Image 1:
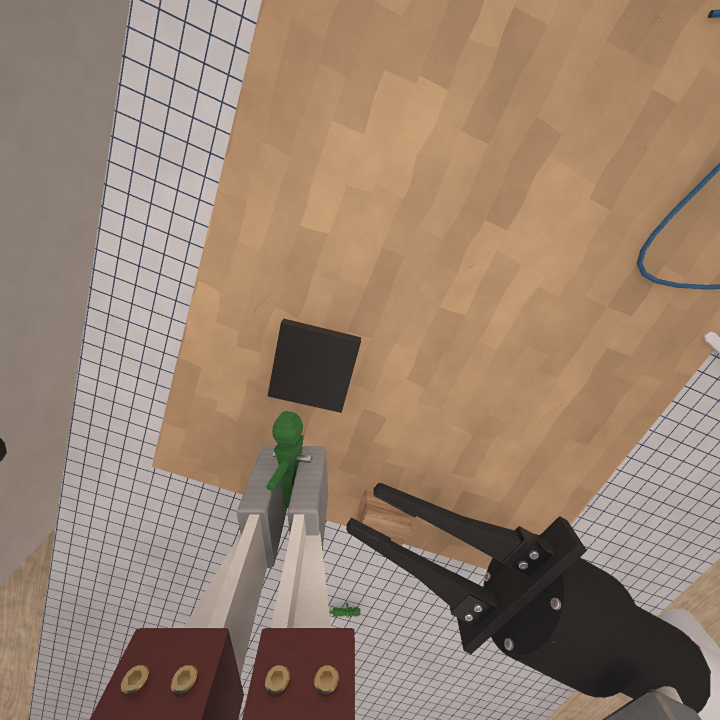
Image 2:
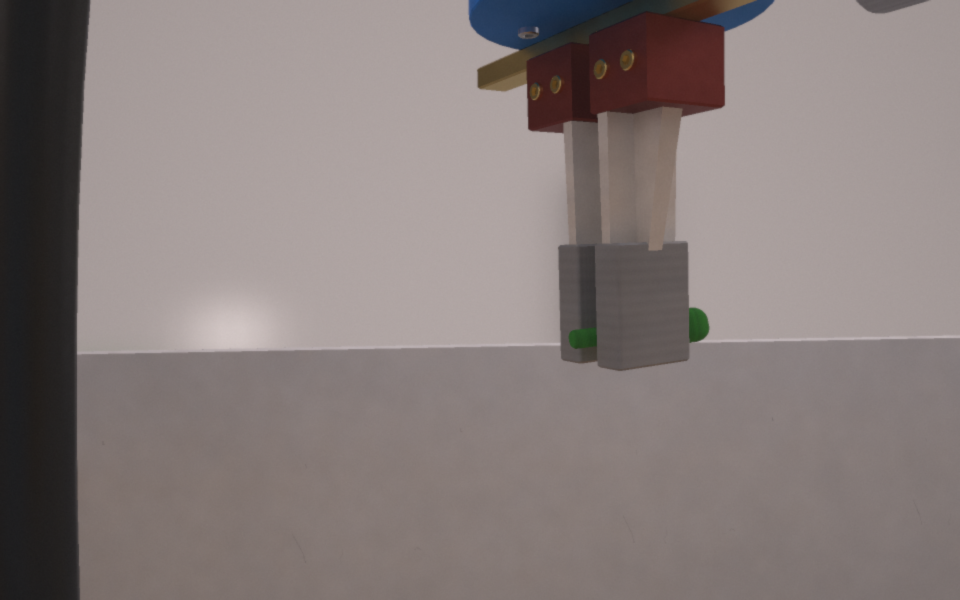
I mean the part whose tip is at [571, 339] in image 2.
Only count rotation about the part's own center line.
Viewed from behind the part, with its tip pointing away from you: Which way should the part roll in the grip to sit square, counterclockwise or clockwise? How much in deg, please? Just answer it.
Counterclockwise, 12.8 degrees

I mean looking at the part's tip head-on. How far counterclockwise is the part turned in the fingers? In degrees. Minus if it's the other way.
12.8

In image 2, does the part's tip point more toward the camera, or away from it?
Toward
